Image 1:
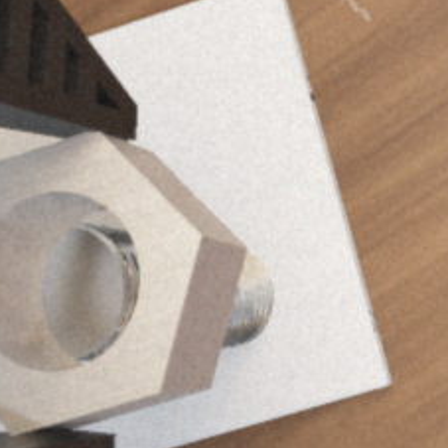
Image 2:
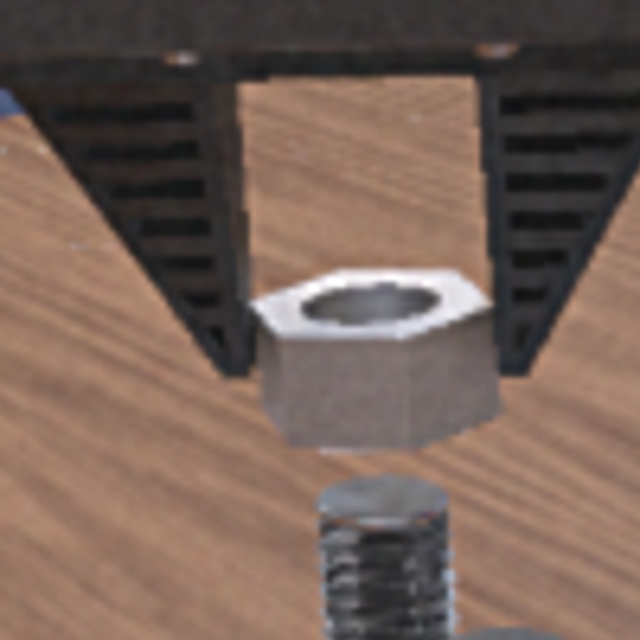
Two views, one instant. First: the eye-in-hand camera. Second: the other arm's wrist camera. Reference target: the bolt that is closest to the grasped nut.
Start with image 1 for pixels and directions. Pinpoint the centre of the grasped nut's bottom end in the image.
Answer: (116, 288)
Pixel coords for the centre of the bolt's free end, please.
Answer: (62, 291)
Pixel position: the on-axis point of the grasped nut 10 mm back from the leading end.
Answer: (72, 283)
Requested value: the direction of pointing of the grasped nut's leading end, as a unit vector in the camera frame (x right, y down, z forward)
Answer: [0.15, 0.12, 0.98]
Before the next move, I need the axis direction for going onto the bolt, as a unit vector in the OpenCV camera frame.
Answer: [0.15, 0.08, 0.99]
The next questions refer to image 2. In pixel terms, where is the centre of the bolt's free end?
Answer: (382, 496)
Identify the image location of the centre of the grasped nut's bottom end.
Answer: (380, 414)
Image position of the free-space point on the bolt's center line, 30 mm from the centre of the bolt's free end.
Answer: (368, 244)
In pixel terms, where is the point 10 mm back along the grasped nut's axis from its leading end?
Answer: (372, 333)
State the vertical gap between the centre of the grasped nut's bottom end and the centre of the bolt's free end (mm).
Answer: 6.7 mm
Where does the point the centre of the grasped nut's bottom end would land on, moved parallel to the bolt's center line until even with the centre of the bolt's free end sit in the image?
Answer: (383, 468)
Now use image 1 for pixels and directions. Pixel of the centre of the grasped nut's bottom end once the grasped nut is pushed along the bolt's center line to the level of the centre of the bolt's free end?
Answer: (143, 289)
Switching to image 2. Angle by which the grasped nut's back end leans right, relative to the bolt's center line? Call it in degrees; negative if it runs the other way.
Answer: -2
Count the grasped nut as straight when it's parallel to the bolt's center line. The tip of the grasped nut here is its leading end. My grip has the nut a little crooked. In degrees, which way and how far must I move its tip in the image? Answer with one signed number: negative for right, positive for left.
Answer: 2°
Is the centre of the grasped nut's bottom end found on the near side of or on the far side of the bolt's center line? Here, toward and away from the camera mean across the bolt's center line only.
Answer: far side
